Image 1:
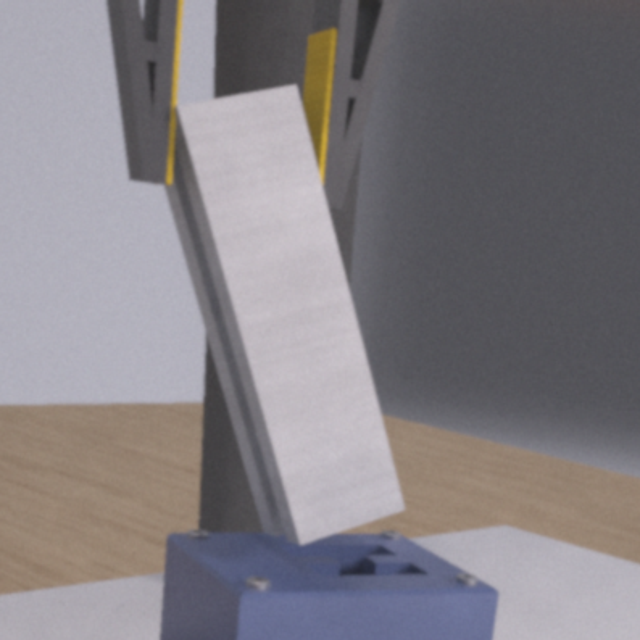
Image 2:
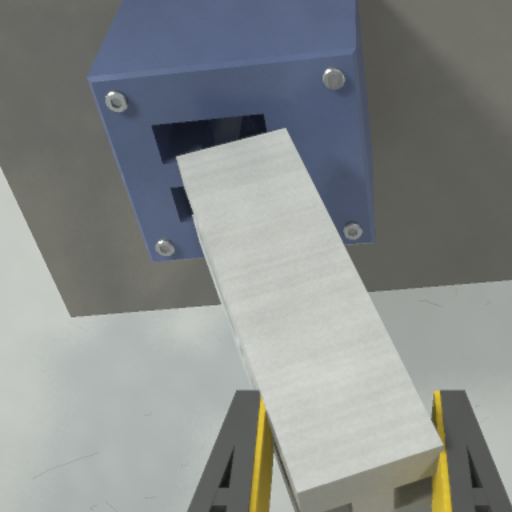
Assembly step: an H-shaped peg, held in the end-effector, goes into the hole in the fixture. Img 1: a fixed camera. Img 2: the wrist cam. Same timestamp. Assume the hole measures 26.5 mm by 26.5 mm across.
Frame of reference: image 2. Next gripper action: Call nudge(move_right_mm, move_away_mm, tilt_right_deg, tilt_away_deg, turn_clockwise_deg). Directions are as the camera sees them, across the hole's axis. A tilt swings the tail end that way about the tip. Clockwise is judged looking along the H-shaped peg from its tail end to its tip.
nudge(-5.5, 2.6, -20, -2, -2)
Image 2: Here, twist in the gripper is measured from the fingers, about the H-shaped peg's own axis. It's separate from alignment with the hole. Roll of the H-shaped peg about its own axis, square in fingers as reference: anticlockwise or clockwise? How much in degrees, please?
3.2° anticlockwise
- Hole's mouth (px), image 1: x=352, y=559
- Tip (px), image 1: x=333, y=521
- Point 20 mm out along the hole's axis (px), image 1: x=361, y=474
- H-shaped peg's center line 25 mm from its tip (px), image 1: x=303, y=413
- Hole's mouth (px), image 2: x=219, y=171
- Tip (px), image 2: x=240, y=187
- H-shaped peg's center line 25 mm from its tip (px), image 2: x=270, y=258
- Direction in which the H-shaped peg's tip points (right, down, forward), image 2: [-0.33, -0.77, 0.54]
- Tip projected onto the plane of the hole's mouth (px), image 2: x=244, y=167
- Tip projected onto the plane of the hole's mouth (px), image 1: x=329, y=560
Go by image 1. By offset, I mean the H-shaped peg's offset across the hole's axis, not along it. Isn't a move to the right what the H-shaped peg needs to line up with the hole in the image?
Yes
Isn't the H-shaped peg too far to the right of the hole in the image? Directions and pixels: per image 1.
No
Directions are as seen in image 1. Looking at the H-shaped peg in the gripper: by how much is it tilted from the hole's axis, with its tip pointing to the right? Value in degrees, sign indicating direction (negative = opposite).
20.4
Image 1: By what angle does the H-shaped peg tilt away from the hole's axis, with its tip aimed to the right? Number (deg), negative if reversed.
20.4
